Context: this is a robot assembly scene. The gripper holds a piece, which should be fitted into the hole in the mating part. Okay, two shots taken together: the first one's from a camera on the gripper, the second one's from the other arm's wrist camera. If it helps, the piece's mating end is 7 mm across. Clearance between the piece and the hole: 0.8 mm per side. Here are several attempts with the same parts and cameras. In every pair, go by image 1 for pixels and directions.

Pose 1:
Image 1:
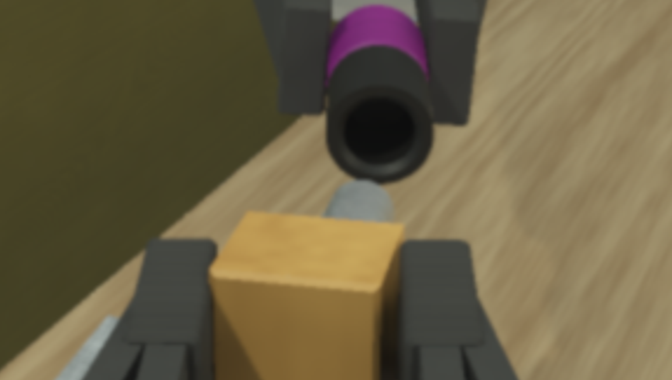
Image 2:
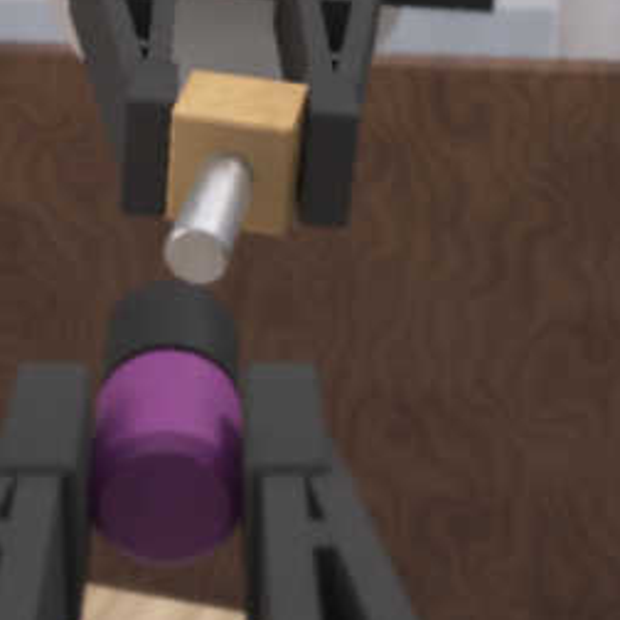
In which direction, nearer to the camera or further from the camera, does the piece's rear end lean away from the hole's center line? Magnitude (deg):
6° nearer

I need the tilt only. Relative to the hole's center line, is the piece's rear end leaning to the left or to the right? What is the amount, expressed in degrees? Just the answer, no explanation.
10° left

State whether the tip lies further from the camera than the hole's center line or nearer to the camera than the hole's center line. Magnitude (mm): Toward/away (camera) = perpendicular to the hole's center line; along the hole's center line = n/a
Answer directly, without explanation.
0 mm

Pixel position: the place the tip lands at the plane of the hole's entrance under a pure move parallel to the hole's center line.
(361, 133)

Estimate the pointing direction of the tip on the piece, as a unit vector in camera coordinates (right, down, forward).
[0.19, -0.26, 0.95]

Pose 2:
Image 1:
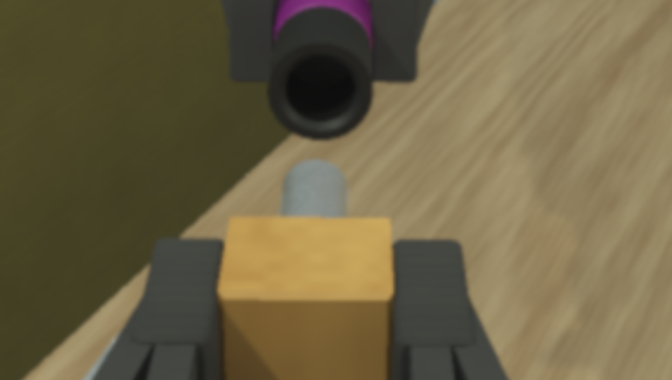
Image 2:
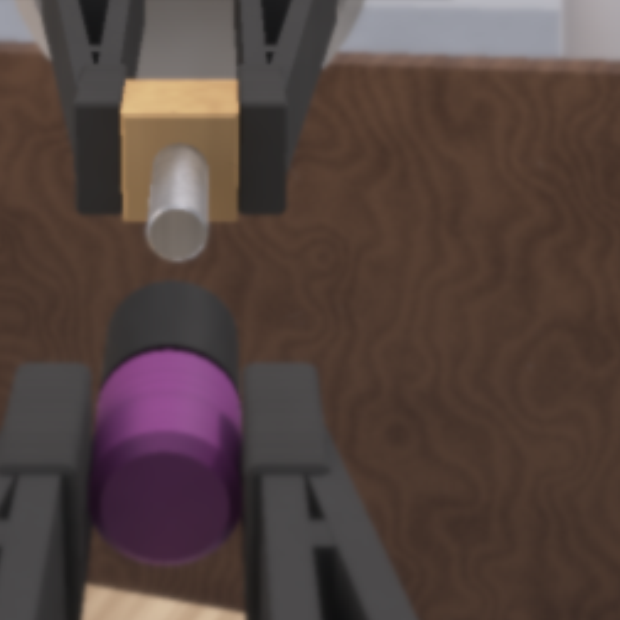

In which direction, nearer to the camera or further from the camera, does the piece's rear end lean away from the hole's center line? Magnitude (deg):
0°

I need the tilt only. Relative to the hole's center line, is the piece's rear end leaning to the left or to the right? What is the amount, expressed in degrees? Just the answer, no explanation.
0°

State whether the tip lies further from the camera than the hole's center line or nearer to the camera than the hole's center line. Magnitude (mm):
0 mm

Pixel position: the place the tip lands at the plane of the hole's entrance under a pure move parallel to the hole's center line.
(320, 92)

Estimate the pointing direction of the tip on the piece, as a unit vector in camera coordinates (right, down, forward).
[0.01, -0.36, 0.93]

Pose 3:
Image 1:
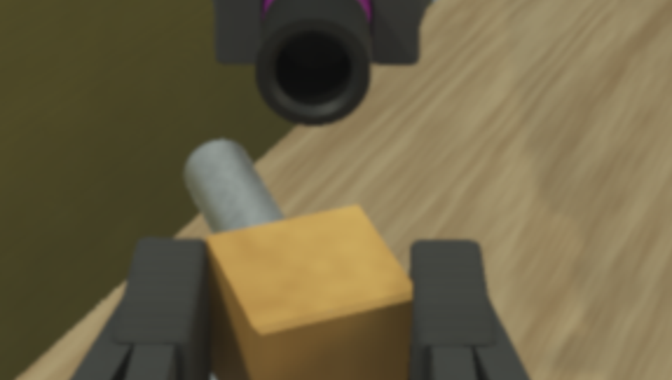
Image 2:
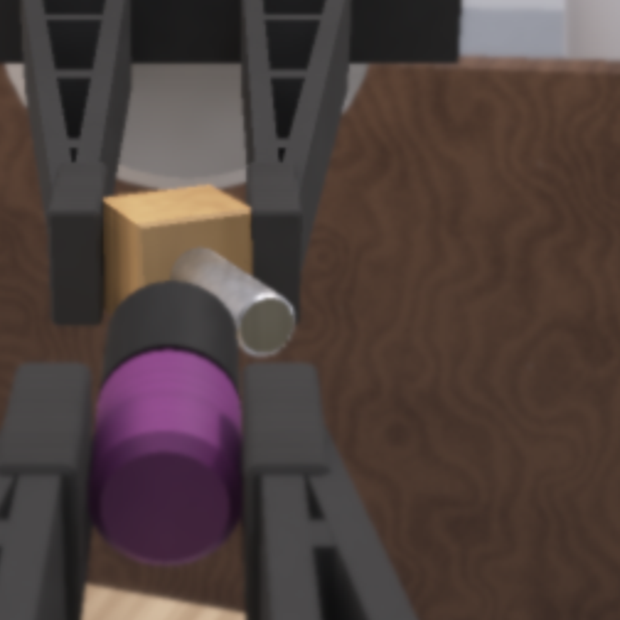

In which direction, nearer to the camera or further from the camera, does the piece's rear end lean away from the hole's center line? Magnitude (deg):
6° further

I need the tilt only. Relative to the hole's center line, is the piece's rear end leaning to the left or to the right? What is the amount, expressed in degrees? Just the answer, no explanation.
23° right

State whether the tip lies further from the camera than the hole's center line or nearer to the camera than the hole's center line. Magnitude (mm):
6 mm further

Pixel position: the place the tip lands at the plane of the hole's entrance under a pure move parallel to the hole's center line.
(225, 115)

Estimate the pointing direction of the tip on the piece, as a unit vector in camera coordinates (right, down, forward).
[-0.37, -0.46, 0.81]
